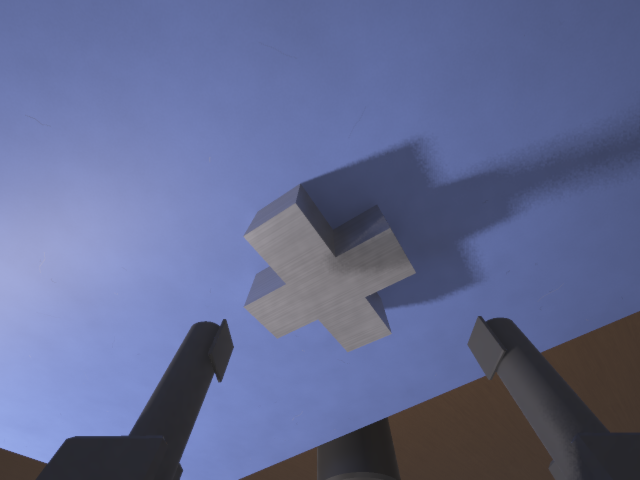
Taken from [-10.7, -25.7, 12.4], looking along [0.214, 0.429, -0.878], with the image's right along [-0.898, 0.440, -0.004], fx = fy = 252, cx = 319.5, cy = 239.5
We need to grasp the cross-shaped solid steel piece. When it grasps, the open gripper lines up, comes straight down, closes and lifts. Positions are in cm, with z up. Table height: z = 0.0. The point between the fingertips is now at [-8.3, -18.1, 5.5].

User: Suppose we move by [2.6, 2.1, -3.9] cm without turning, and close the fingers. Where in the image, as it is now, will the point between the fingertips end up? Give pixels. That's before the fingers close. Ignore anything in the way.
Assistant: [316, 315]

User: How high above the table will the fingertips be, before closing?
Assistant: 1.6 cm

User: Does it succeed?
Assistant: No

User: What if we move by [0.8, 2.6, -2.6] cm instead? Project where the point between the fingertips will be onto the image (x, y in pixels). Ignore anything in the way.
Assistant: [350, 328]

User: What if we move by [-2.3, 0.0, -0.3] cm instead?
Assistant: [405, 305]

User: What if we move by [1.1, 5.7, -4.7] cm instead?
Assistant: [361, 334]
